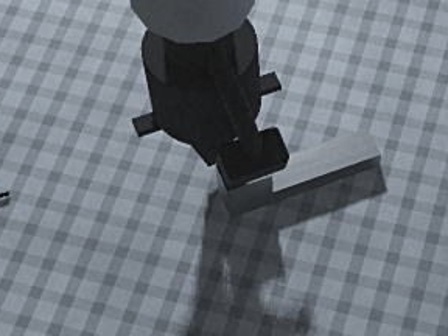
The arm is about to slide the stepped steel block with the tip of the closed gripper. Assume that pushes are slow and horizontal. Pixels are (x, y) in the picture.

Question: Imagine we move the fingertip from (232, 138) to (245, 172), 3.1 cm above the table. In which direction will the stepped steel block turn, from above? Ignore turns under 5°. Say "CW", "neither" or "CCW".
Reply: CCW
